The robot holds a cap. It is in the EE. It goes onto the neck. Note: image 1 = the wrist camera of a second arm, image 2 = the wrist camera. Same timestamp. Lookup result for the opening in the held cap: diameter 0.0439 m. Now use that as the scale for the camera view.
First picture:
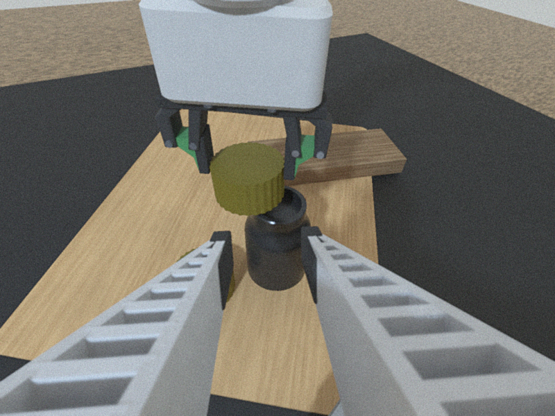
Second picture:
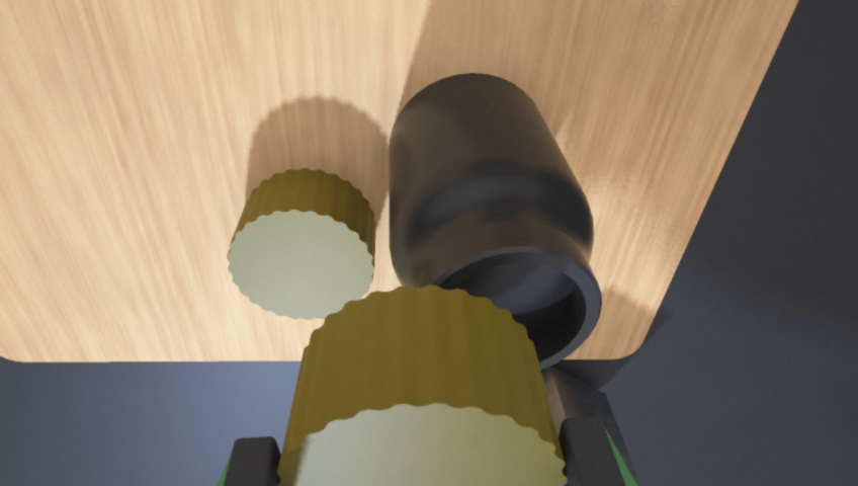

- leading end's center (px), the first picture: (249, 191)
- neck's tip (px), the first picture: (278, 202)
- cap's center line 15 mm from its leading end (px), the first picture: (248, 175)
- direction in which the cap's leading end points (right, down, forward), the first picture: [-0.01, 0.72, 0.69]
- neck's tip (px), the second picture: (510, 321)
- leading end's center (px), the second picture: (419, 373)
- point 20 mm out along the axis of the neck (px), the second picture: (528, 395)
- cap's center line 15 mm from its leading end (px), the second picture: (421, 436)
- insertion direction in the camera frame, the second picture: [-0.05, -0.61, 0.79]
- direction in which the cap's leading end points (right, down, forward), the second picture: [-0.02, -0.59, 0.81]
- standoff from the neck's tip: 11 mm
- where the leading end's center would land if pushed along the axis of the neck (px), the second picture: (417, 333)
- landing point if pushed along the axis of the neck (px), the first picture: (250, 202)
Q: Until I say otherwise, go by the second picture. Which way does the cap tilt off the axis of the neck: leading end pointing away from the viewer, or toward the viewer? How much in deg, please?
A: 2° away
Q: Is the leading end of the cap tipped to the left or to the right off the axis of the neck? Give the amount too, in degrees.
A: 1° right
